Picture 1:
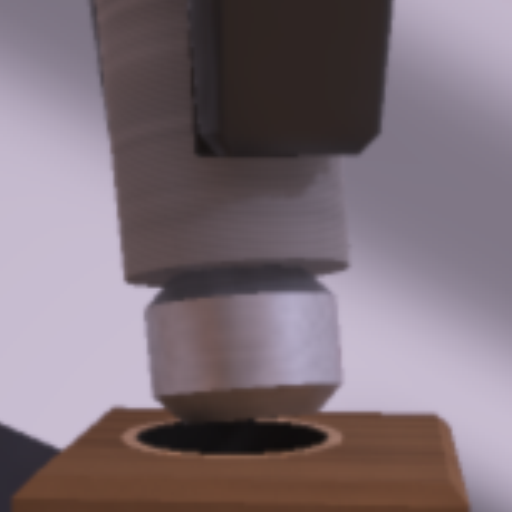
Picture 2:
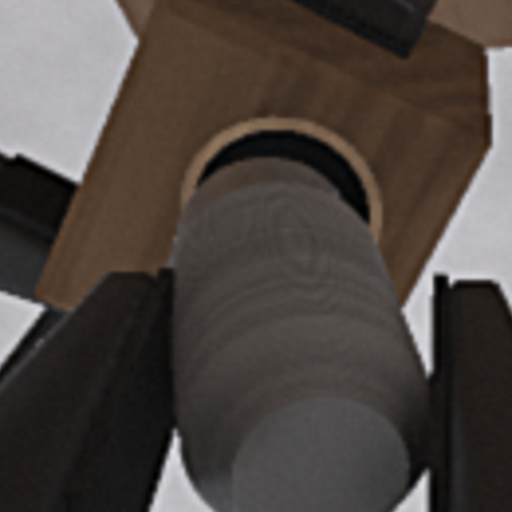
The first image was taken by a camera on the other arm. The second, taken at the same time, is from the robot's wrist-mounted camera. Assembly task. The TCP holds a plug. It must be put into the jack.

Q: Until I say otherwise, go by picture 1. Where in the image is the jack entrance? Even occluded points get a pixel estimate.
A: (232, 436)

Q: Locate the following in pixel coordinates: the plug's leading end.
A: (250, 419)

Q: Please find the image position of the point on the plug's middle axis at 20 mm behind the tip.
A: (232, 210)

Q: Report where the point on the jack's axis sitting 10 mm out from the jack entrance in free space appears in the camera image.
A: (231, 335)

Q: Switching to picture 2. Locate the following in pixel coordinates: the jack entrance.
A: (281, 213)

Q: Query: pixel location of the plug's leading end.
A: (262, 230)

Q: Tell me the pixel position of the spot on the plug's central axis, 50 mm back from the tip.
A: (319, 469)

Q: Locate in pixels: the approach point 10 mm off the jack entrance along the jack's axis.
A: (271, 250)

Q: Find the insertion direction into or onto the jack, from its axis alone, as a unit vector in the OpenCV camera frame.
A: [0.02, -0.47, 0.88]

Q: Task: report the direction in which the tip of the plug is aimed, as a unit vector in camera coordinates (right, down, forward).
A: [-0.17, -0.46, 0.87]

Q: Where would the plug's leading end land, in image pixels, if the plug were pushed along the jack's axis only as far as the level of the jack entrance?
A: (264, 223)

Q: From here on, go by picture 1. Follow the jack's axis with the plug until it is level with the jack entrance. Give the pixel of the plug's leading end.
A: (251, 438)

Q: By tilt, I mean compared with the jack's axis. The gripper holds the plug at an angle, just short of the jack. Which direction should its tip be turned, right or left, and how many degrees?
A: Left, 4.4 degrees

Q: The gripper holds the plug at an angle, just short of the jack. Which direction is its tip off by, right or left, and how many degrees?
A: Right, 4.4 degrees

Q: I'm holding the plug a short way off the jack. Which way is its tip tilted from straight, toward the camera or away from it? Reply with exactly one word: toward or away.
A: toward

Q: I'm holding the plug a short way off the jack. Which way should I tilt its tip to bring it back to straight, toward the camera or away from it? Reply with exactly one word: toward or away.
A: away

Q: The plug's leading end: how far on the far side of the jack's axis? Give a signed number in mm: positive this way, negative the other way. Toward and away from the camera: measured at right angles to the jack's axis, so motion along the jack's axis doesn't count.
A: -1

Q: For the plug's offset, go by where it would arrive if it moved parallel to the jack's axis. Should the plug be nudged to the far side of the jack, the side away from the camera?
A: Yes

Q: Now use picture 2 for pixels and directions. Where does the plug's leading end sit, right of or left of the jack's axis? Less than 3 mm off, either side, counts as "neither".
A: neither

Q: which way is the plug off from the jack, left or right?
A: left

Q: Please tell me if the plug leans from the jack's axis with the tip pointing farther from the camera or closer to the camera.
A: farther

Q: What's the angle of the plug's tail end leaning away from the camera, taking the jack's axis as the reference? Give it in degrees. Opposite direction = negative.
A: -3.6
